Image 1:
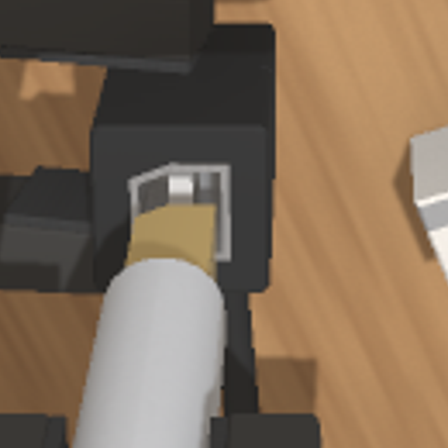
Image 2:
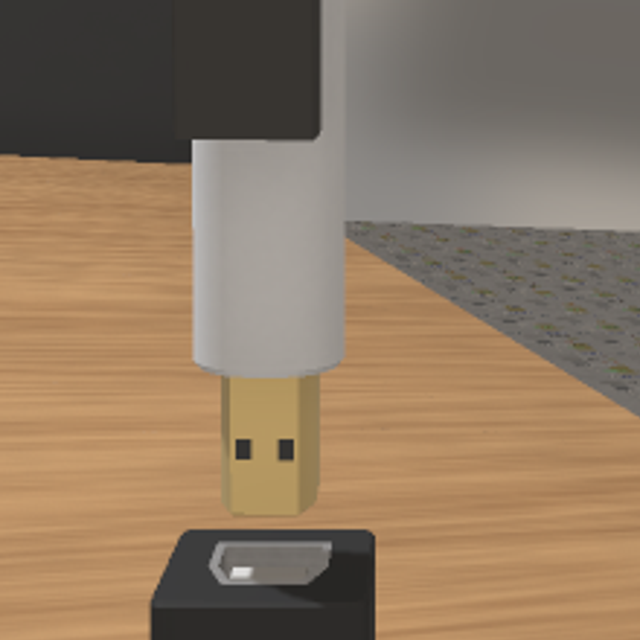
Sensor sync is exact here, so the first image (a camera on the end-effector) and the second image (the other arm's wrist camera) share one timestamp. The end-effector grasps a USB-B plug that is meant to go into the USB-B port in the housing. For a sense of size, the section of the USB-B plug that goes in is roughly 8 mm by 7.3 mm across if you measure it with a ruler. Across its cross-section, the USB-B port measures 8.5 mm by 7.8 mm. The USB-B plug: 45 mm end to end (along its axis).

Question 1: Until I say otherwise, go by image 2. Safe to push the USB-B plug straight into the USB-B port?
Yes. It's lined up and straight, so slide it straight in.
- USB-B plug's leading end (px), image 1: x=175, y=243
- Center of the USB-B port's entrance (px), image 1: x=180, y=212
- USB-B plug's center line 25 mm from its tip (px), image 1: x=150, y=420
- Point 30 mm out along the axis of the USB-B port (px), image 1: x=150, y=417
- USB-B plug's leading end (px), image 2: x=269, y=502
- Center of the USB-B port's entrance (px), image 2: x=269, y=562
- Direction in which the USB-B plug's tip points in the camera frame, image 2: [-0.01, 1.00, 0.09]
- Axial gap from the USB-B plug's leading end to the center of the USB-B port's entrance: 5.3 mm
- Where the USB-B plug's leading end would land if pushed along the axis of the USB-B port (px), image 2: x=269, y=562
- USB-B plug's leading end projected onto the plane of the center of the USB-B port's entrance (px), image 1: x=180, y=212
